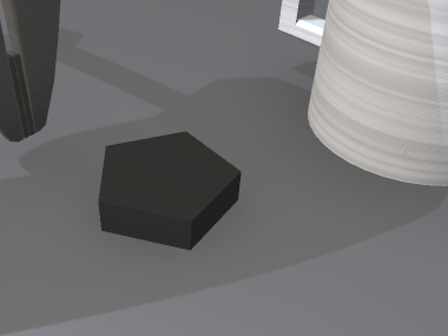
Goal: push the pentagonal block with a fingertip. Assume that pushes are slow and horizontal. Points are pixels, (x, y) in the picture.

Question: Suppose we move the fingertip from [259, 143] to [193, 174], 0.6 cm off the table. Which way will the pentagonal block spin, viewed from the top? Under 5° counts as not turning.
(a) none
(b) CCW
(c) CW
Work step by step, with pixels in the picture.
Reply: In the picture, it goes mostly left.
The center of mass is at [164, 186].
The push's line passes through the center of mass.
Pushing left, through the center of mass, slides it with almost no turn.
Answer: a
